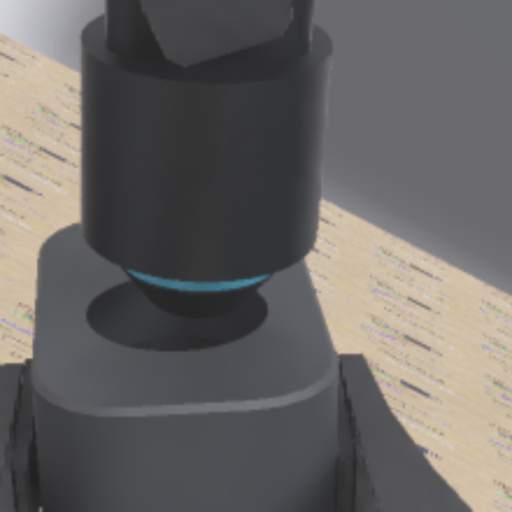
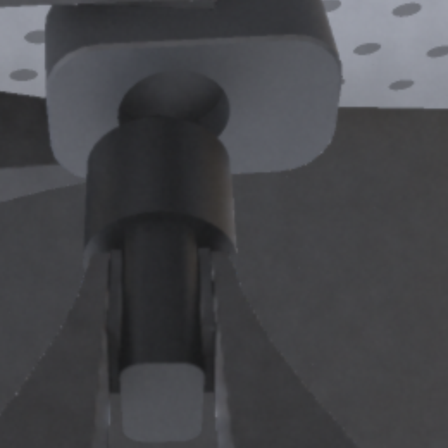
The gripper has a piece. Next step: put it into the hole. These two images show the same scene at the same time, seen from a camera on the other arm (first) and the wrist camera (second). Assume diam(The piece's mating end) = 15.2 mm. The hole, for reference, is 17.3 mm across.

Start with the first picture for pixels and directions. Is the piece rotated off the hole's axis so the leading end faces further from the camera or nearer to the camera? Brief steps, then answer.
Leading end at (196, 295)
20 mm back along its center line: (204, 91)
If it were straight, that would be at (190, 86)
The difference has a component of 4.5 px nearer to the camera
At about 3.44 px/mm, that's 4.5 / 3.44 = 1.3 mm
Its back end leans asin(1.3 / 20) = 4° that way, so its leading end points further from the camera
So: further

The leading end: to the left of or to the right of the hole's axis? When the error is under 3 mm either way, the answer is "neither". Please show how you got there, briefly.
Leading end at (196, 295), hole at (177, 310)
Gap along the axis ≈ 2.7 mm
Pushed straight in, it lands at (197, 321)
Its miss has a component of 20.1 px to the right
Scale that way ≈ 10.65 px/mm
Offset = 20.1 / 10.65 = 1.9 mm
So: neither

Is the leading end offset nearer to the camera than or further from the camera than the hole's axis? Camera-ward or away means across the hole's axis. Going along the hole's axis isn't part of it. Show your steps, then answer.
The first picture: leading end at (196, 295), hole at (177, 310)
The second picture: leading end at (158, 136), hole at (174, 114)
Let g be the gap along the axis, d the offset away from the first picture's camera, and s the offset to the right in the first picture
s ≈ 1.9 mm
In the first picture it looks 1.3 mm out along the axis: 0.9 g + 0.43 d = 1.3
In the second picture it looks -2.8 mm across the axis (right is positive): 0.99 d - 0.15 s = -2.8
Solving: g = 2.7 mm, d = -2.5 mm
So: nearer
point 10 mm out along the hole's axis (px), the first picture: (173, 212)
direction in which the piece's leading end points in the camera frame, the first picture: [-0.03, 0.87, 0.49]
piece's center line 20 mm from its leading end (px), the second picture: (159, 236)
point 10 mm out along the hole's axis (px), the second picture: (179, 159)
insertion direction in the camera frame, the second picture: [-0.09, -0.73, 0.68]
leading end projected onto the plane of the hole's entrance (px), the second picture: (157, 124)

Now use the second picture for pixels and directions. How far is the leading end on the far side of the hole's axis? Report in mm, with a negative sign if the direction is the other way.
1.5

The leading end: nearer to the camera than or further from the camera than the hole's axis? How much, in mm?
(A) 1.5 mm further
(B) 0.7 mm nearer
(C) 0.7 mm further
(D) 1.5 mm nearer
A
